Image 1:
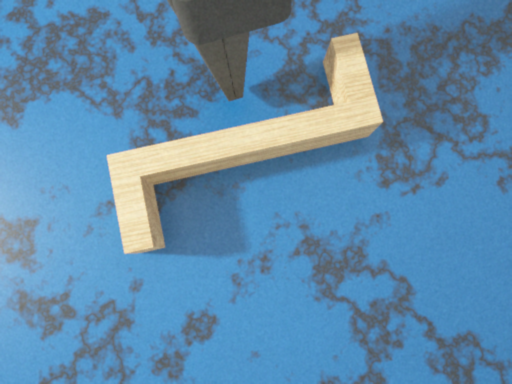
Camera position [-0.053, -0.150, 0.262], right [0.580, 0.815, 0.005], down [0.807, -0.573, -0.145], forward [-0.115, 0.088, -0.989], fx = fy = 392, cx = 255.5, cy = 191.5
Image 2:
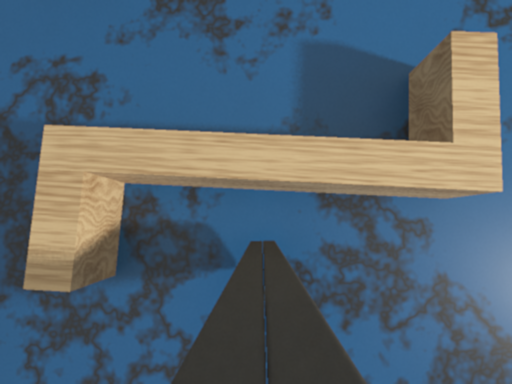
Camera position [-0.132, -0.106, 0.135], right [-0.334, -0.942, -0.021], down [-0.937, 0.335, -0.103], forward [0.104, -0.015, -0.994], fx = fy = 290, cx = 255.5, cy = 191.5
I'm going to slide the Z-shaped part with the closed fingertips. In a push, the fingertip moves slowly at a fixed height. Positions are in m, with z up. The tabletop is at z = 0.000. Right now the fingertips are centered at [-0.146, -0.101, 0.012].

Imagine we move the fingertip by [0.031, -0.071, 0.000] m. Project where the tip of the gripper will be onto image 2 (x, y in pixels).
[393, 134]

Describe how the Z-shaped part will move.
It slides, and turns counterclockwise by about 15° (seen from above).
